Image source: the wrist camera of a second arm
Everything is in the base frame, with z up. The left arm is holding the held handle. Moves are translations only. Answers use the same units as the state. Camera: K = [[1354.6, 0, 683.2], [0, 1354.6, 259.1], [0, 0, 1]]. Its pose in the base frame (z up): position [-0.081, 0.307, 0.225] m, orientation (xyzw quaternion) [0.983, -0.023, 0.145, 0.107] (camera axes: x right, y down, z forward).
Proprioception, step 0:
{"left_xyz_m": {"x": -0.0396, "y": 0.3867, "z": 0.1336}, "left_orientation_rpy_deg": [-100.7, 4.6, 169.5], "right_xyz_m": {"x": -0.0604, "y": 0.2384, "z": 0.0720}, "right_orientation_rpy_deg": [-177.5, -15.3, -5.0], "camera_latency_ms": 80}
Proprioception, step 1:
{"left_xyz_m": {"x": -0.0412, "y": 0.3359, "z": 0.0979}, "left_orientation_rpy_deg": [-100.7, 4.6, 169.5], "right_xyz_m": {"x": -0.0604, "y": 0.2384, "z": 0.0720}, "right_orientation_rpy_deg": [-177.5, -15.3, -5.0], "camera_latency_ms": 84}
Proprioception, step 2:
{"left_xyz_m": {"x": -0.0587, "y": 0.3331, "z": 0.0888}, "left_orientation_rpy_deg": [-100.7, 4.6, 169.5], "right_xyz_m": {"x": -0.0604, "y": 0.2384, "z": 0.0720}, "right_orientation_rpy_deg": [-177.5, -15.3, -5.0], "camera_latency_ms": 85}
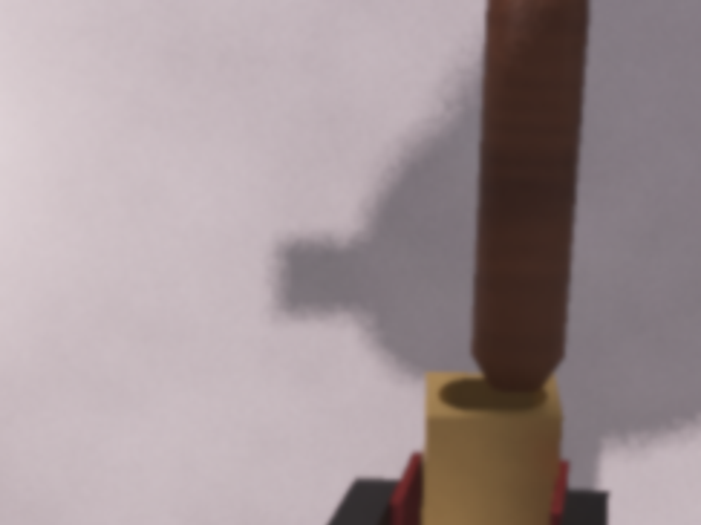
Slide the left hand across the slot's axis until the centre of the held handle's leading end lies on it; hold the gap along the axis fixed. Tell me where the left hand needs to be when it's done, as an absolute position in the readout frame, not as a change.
{"x": -0.0616, "y": 0.3331, "z": 0.0898}

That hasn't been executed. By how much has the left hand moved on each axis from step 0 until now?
{"x": -0.0191, "y": -0.0536, "z": -0.0448}

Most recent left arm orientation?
[-100.7, 4.6, 169.5]

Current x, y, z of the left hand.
{"x": -0.0587, "y": 0.3331, "z": 0.0888}
